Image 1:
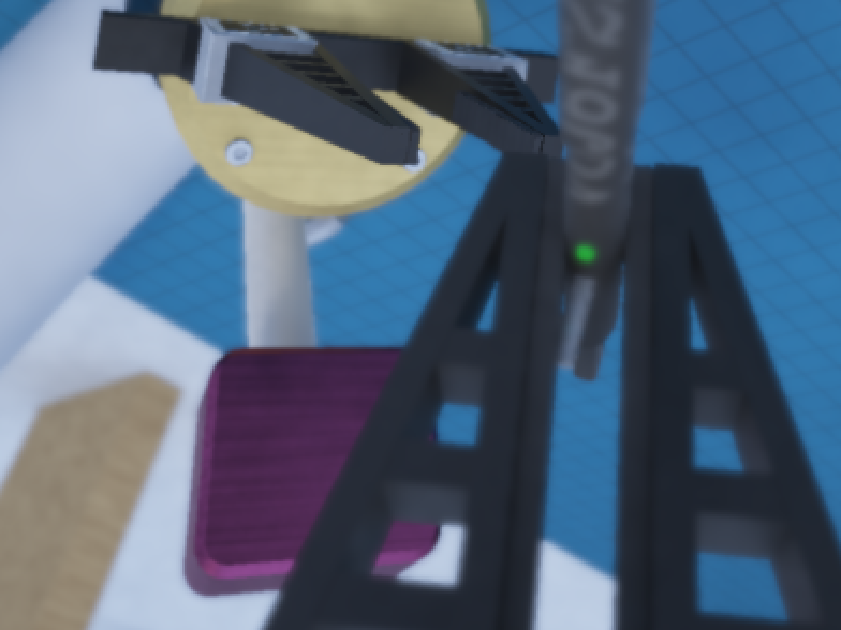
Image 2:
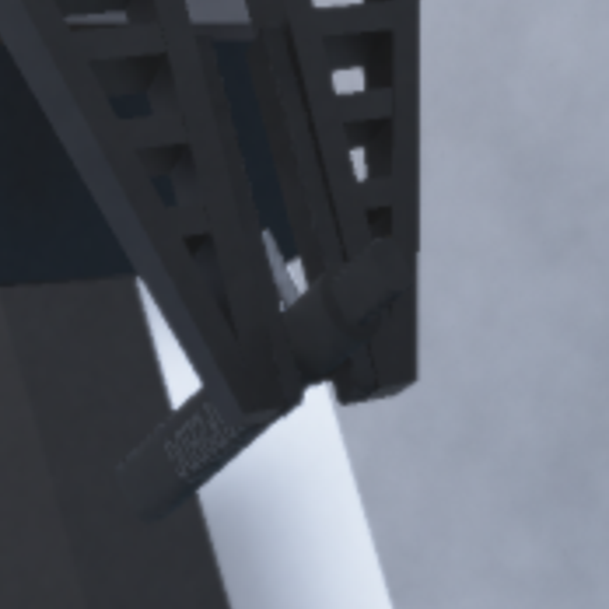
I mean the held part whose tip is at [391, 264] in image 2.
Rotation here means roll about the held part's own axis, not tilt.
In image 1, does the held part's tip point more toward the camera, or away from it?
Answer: Away
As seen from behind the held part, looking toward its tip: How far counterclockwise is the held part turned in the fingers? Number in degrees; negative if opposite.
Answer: -11
